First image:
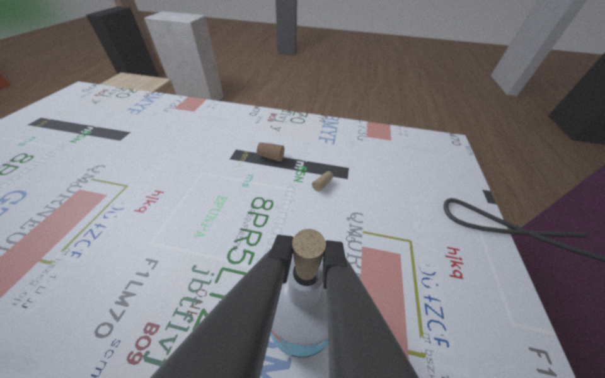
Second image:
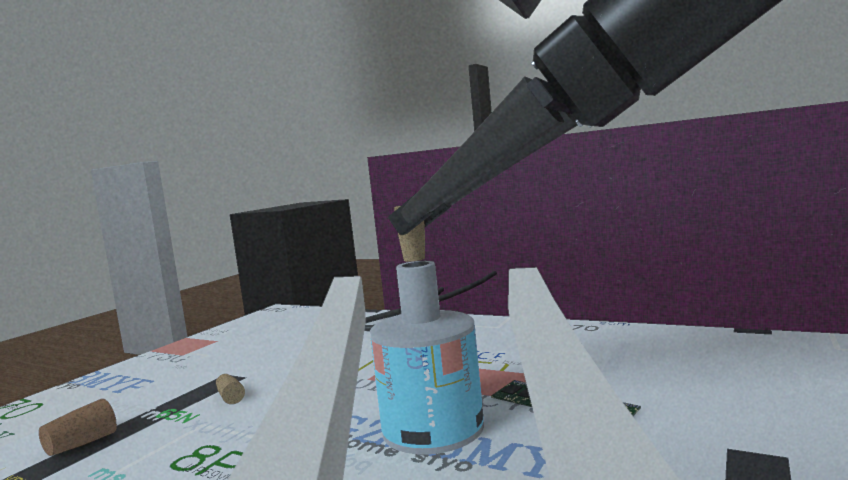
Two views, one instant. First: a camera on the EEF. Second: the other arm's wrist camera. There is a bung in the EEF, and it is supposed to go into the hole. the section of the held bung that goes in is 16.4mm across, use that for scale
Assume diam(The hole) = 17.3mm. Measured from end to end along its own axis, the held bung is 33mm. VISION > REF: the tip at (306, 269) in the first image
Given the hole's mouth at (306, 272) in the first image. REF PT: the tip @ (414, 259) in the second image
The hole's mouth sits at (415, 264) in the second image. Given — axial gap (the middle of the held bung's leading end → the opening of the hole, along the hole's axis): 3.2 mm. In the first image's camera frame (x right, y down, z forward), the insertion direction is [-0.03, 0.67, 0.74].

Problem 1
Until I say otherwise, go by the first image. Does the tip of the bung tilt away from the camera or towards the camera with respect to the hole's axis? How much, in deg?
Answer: 0 degrees

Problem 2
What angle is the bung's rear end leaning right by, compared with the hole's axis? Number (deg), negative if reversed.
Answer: 0
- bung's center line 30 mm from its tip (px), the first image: (308, 245)
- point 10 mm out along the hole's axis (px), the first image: (307, 265)
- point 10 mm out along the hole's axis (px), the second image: (413, 248)
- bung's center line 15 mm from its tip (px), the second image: (411, 235)
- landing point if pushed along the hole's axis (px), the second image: (415, 264)
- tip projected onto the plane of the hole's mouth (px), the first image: (306, 271)
